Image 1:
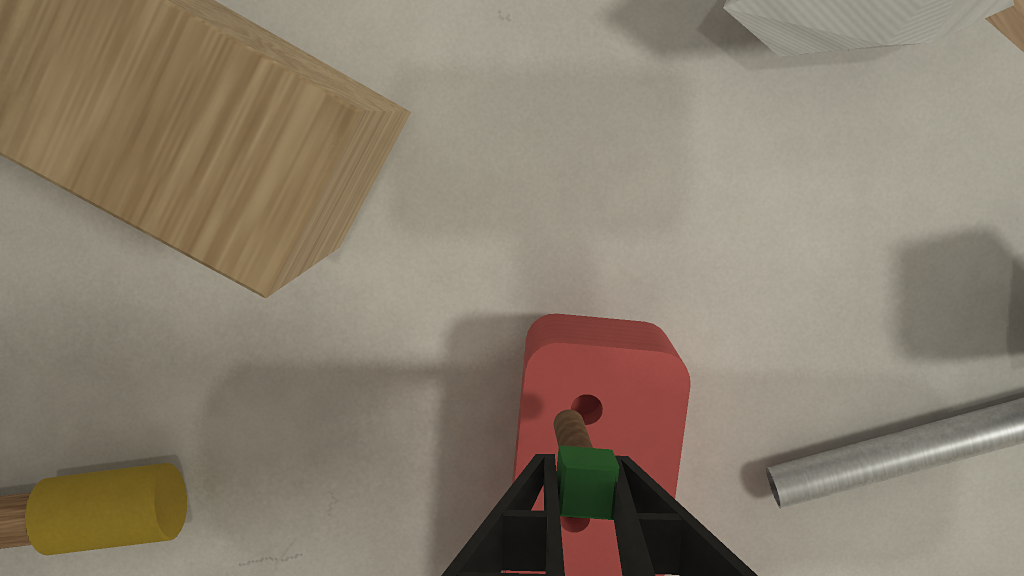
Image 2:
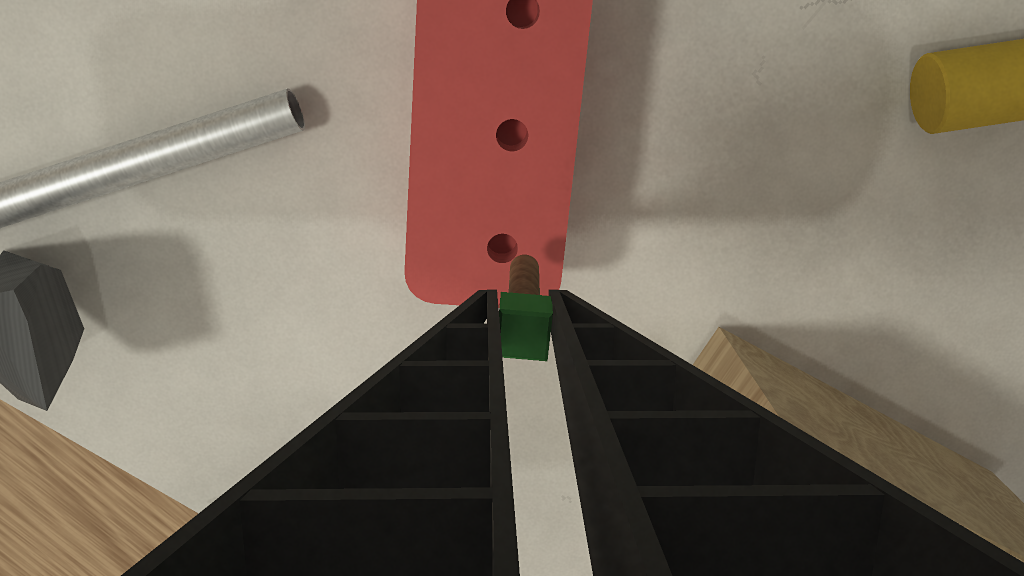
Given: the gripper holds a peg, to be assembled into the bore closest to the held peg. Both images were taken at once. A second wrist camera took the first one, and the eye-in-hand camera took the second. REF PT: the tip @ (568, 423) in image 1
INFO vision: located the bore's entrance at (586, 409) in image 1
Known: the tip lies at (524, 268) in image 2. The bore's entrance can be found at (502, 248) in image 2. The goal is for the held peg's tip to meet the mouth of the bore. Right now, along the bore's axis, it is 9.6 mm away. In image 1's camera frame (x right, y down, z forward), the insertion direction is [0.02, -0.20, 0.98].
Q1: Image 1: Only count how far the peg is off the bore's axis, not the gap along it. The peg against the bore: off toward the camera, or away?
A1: toward the camera

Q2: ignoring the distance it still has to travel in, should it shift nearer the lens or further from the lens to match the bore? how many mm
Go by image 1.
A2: further from the lens, 1.3 mm

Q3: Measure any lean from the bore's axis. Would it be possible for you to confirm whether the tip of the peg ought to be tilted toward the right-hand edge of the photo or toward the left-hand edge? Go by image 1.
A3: It ought to be tilted toward the right-hand edge.

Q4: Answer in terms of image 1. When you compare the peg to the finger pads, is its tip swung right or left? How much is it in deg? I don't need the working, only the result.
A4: 3 degrees left

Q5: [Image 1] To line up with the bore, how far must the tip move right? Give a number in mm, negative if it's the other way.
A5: 3.6

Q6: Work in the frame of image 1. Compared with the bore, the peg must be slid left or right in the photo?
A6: Right
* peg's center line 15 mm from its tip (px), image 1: (577, 455)
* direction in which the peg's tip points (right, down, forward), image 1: [-0.03, -0.17, 0.98]
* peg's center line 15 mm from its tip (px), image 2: (524, 300)
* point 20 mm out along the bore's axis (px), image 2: (505, 284)
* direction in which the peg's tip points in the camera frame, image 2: [0.02, -0.37, 0.93]
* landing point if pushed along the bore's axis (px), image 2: (522, 252)
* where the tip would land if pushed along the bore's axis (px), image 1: (566, 405)

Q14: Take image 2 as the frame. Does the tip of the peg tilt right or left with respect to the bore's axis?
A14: right

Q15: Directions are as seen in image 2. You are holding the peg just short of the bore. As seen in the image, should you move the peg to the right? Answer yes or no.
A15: No

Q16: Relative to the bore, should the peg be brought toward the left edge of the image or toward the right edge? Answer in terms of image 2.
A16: It should be brought toward the left edge.

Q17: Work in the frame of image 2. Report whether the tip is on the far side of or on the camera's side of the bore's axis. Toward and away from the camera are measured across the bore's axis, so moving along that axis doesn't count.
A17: far side
